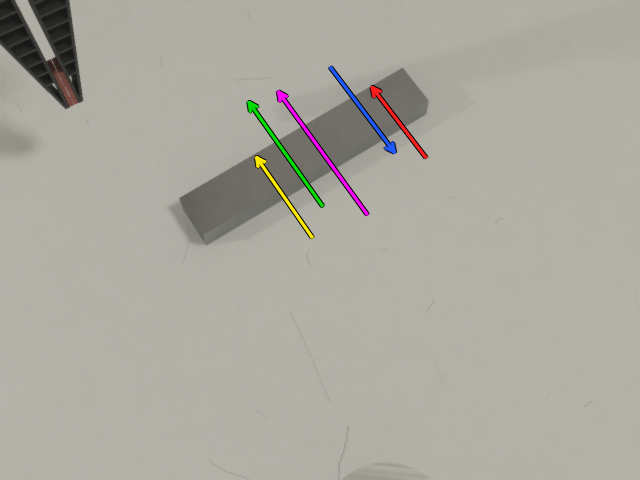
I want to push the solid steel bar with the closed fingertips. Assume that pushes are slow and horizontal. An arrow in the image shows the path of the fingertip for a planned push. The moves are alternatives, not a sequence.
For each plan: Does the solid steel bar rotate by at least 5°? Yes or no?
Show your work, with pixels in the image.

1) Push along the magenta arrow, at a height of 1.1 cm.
Center of mass: (306, 154)
Path: (366, 214) to (278, 92)
Looking along the push, its line passes 0.8 cm right of the center of mass.
Pushing on the right turns it counterclockwise.
Answer: Yes

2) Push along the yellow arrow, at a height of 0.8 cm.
Center of mass: (306, 154)
Path: (311, 236) to (256, 157)
Looking along the push, its line passes 2.5 cm left of the center of mass.
Pushing on the left turns it clockwise.
Answer: Yes

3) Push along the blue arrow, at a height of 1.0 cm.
Center of mass: (306, 154)
Path: (330, 67) to (394, 151)
Looking along the push, its line passes 4.4 cm left of the center of mass.
Pushing on the left turns it clockwise.
Answer: Yes

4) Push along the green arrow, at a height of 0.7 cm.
Center of mass: (306, 154)
Path: (322, 205) to (249, 102)
Looking along the push, its line passes 1.0 cm left of the center of mass.
Pushing on the left turns it clockwise.
Answer: Yes
